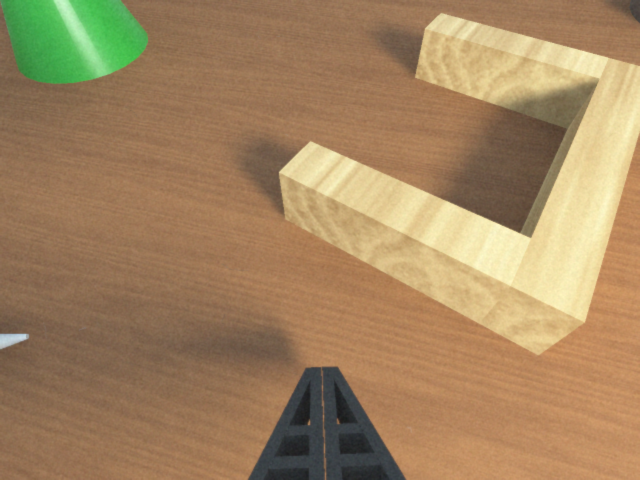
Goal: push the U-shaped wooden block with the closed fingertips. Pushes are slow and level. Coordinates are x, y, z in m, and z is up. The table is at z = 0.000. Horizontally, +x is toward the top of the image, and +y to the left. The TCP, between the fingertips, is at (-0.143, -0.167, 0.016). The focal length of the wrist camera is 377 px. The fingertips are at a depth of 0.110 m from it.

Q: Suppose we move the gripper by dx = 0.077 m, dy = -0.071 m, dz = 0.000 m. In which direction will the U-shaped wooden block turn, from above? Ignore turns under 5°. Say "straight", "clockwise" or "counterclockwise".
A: straight

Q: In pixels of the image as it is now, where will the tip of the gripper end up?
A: (494, 187)
